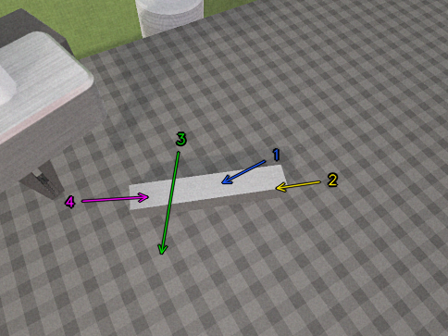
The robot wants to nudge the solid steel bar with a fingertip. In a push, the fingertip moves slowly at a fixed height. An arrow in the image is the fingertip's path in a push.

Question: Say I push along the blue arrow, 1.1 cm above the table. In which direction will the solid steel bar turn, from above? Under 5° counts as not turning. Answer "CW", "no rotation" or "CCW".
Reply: CW
